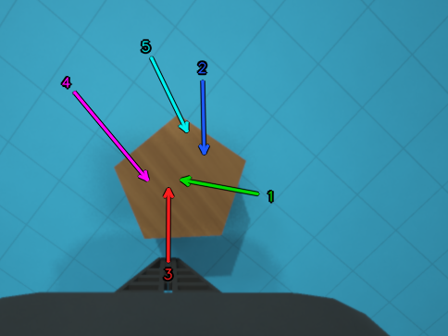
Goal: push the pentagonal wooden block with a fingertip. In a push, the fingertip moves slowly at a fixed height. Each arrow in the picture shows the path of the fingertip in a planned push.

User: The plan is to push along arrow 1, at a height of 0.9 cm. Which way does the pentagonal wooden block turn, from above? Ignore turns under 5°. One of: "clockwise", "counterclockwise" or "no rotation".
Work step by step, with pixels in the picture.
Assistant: The push goes from (257, 193) to (181, 179).
In the picture, it goes mostly left.
The center of mass is at (179, 179).
The push's line passes through the center of mass.
Pushing left, through the center of mass, slides it with almost no turn.
Answer: no rotation
